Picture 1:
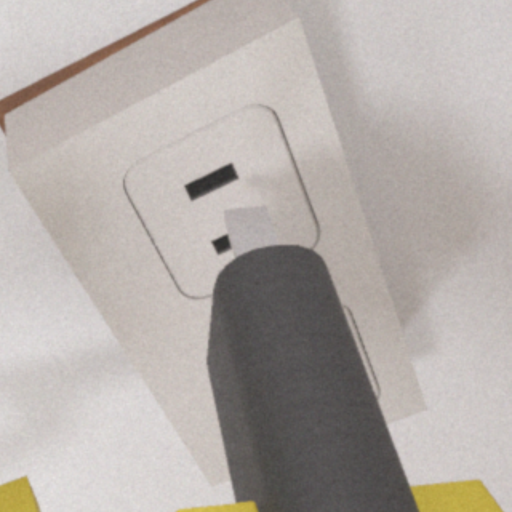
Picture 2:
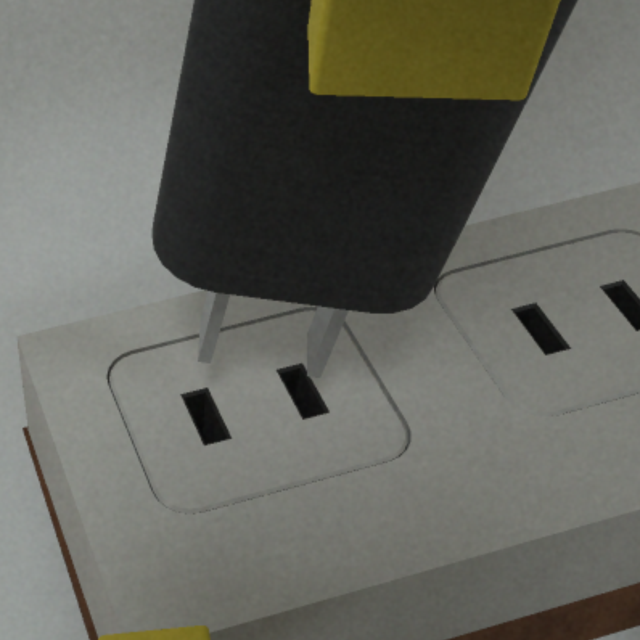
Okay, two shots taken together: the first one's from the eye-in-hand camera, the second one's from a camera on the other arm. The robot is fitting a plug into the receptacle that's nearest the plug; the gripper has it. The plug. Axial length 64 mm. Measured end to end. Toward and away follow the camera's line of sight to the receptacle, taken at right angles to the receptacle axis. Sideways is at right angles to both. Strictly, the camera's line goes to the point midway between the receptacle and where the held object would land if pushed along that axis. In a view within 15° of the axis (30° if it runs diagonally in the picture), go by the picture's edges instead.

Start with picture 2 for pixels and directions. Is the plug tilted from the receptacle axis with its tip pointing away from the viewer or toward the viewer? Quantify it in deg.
Away, 2 deg

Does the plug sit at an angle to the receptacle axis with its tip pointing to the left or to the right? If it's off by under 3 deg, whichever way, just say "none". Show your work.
Tip at (258,350)
30 mm back along its center line: (322,160)
If it were straight, that would be at (284,147)
The difference has a component of 39.8 px to the right
At about 10.57 px/mm, that's 39.8 / 10.57 = 3.8 mm
Its tail end leans asin(3.8 / 30) = 7° that way, so its tip points to the left
So: Left

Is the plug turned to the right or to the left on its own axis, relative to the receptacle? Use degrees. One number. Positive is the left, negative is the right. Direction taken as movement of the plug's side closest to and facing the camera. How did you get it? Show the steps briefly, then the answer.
Across its tip, its midline runs from (198,342) to (319,358)
Matched to the receptacle, that would run from (202,361) to (314,339)
So it's rolled about 23° to the left
So: +23
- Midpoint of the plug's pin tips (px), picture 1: (240,241)
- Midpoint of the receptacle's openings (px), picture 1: (224,210)
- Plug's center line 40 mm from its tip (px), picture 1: (299,449)
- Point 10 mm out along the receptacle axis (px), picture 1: (239,244)
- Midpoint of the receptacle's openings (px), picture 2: (254,403)
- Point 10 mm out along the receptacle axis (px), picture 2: (261,350)
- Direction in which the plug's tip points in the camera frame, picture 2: [-0.06, 0.58, 0.81]
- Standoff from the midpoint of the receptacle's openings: 9.5 mm
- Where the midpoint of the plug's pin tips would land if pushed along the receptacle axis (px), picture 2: (252,401)
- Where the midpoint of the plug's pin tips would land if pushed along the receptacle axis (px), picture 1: (226,209)

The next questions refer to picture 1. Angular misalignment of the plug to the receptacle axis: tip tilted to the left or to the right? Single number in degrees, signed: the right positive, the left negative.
+5
